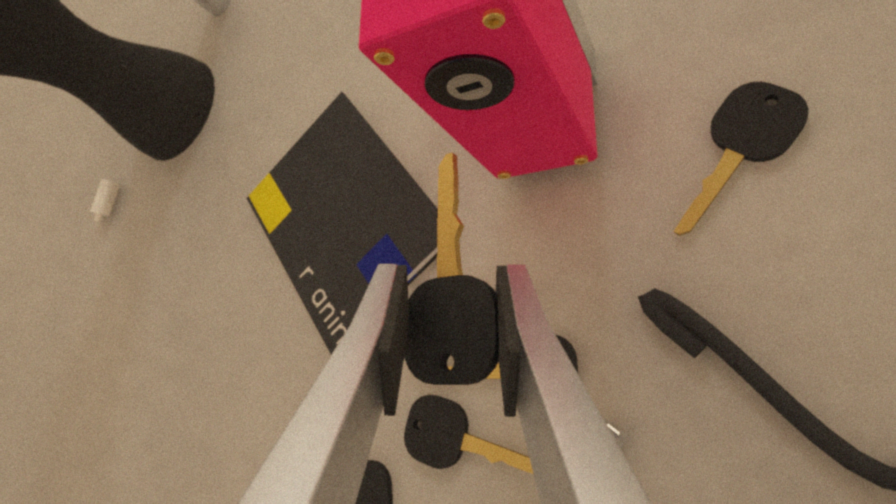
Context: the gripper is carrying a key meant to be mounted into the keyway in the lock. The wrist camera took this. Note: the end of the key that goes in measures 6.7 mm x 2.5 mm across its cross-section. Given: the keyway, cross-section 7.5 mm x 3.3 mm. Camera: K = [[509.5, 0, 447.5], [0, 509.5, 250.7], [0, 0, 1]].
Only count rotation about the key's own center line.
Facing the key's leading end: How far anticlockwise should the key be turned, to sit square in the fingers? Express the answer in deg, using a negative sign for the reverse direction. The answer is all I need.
31
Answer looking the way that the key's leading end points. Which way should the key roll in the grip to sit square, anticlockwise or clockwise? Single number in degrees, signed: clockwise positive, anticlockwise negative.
31
